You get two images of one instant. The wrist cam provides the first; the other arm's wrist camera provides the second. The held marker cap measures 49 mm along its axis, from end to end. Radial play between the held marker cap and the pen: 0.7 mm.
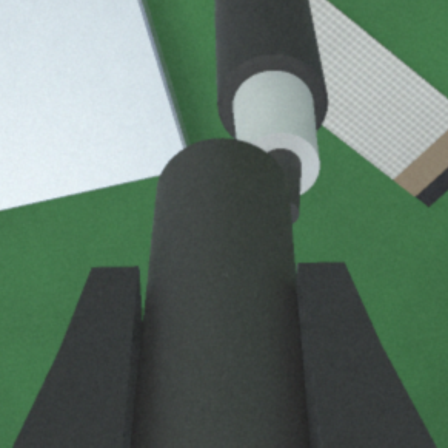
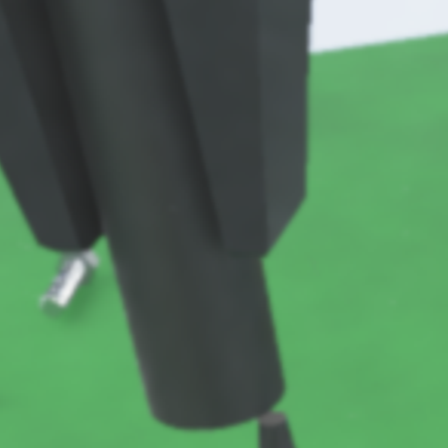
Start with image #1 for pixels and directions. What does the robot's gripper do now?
Shift the held marker cap 7.2 mm right and 3.7 mm farther from the camera. Then slide it straight on.
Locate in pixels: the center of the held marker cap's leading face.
[222, 194]
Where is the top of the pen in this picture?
[285, 214]
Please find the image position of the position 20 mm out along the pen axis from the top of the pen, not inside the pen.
[298, 326]
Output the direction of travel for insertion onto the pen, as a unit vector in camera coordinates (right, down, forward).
[0.00, -0.42, 0.91]
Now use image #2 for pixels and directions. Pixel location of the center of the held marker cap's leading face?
[218, 398]
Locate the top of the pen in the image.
[271, 417]
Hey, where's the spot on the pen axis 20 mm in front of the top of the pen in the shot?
[242, 247]
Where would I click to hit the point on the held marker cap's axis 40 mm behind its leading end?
[138, 33]
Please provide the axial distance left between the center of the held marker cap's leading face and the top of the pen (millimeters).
0.3 mm
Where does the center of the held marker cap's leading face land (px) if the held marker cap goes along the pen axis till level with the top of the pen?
[218, 401]
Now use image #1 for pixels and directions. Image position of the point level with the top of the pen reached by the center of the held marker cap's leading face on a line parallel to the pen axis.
[222, 192]
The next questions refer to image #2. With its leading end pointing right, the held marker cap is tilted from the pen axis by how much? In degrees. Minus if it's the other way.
1
